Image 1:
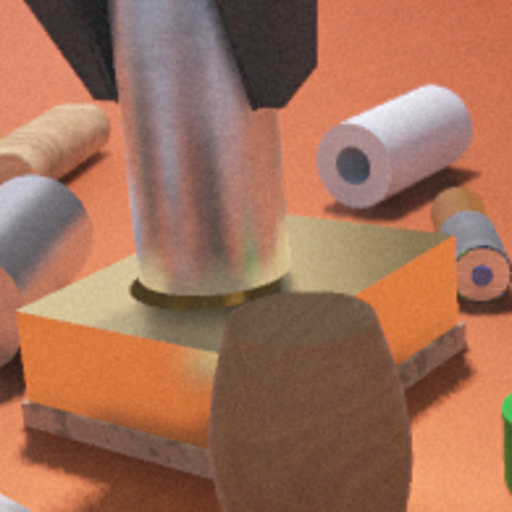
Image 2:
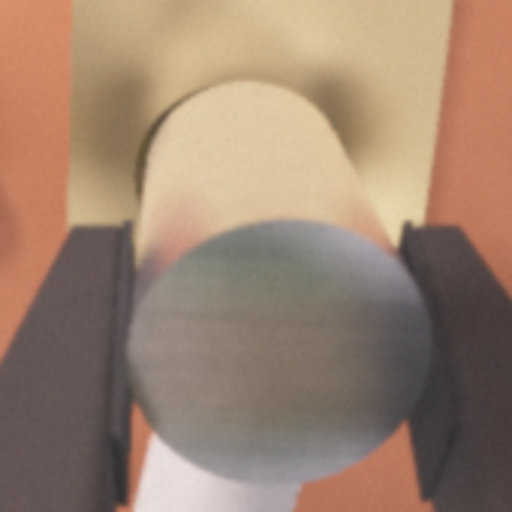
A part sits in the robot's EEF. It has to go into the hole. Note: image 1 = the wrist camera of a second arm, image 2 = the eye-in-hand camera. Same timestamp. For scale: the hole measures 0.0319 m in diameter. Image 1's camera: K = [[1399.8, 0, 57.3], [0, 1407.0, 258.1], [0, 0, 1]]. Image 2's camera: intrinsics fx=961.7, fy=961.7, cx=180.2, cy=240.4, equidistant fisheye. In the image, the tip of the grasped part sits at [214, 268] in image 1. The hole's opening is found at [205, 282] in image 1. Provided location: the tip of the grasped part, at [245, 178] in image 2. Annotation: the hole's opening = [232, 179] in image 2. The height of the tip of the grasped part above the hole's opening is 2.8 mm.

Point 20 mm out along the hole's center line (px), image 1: [195, 189]
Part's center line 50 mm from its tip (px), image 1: [191, 28]
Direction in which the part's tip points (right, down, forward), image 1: [0.13, 0.94, 0.31]
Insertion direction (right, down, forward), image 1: [0.13, 0.94, 0.31]
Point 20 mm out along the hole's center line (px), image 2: [240, 224]
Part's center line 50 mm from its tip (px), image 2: [273, 323]
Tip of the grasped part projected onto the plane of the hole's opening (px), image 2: [244, 173]
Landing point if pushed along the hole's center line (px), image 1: [215, 281]
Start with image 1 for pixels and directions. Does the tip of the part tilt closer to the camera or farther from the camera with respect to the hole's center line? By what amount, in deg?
0 deg
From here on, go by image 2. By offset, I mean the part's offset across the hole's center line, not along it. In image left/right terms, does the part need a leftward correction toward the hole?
Yes
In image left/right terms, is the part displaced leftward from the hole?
No
